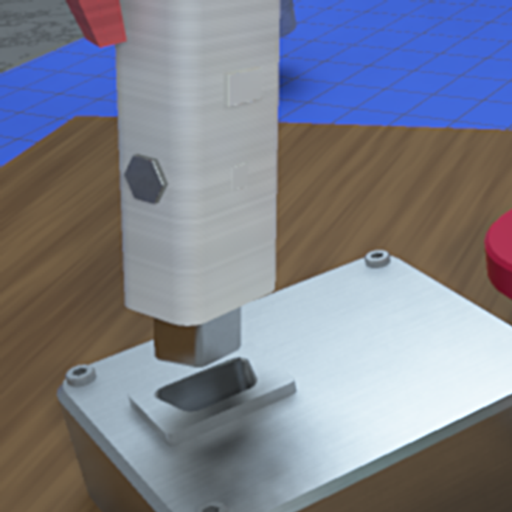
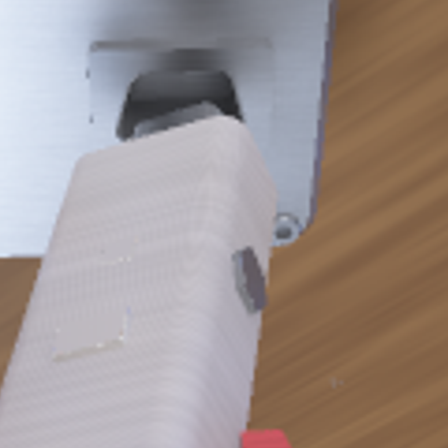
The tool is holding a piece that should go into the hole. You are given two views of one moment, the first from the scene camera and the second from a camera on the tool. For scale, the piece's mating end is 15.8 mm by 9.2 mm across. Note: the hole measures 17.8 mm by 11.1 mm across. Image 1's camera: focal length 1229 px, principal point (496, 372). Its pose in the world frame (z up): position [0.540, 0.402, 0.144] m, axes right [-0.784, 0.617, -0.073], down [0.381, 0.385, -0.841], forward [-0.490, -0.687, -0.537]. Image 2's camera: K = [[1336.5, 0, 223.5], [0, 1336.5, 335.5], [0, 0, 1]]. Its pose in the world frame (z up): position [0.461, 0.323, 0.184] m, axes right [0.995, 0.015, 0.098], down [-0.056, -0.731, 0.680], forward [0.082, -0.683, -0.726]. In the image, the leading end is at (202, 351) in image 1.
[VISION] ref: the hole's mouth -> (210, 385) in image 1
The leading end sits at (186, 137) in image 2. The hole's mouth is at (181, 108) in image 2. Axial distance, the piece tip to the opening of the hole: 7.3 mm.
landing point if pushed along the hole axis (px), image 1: (210, 385)
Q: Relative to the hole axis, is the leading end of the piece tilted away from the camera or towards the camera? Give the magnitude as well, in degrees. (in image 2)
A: away, 1.5°
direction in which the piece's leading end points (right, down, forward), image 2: [0.11, -0.68, 0.73]
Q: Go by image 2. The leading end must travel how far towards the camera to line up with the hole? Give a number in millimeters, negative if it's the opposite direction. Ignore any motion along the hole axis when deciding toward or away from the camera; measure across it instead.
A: 0.0
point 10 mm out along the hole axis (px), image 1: (199, 338)
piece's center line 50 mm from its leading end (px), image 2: (125, 400)
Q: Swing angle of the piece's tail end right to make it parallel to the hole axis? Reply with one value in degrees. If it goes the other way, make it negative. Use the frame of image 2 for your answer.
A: 11.9
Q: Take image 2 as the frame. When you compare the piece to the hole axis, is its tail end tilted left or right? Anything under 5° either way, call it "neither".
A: left
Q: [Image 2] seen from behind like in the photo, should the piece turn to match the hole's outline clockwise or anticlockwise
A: clockwise
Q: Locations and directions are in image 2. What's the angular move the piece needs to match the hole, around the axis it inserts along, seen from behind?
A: 24.5 degrees clockwise
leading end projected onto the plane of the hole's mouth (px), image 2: (182, 107)
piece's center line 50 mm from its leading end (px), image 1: (199, 68)
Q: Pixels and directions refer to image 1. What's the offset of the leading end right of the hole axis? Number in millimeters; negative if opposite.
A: -0.1
